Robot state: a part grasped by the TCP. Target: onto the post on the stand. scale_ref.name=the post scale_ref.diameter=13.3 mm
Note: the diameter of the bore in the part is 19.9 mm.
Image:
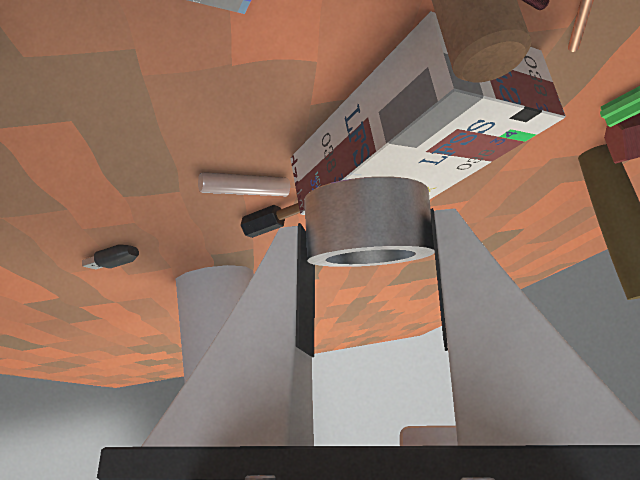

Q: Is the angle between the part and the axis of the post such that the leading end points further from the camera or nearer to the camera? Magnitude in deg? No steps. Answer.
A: 4° nearer

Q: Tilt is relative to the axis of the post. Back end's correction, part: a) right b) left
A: a

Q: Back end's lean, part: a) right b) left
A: b

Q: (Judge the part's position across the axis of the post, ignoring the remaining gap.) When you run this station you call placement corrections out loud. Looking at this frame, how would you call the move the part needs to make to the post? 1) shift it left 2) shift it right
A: 2

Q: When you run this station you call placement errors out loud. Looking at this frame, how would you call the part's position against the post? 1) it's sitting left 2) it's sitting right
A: 1

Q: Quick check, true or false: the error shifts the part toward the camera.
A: False

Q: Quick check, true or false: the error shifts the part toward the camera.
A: False

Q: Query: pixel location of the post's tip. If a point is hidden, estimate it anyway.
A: (493, 63)

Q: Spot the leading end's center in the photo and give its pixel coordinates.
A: (365, 195)

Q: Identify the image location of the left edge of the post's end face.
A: (462, 73)

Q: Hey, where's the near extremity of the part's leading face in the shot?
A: (350, 178)

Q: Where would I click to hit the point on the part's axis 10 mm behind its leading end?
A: (369, 238)

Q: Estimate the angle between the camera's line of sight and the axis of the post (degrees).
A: 59

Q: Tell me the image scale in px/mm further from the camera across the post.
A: 3.3

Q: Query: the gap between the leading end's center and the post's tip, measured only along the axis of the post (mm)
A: 7.9

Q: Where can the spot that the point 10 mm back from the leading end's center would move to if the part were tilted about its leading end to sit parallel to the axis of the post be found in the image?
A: (374, 236)

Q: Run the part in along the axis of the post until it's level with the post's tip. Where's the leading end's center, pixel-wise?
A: (358, 164)
